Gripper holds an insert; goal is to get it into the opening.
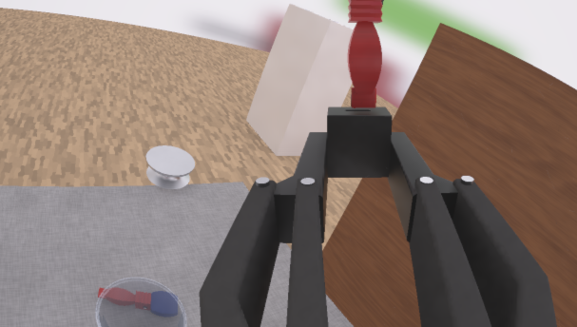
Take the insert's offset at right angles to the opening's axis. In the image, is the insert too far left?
No
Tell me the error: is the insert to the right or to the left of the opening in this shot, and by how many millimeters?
To the right, 2.7 millimeters
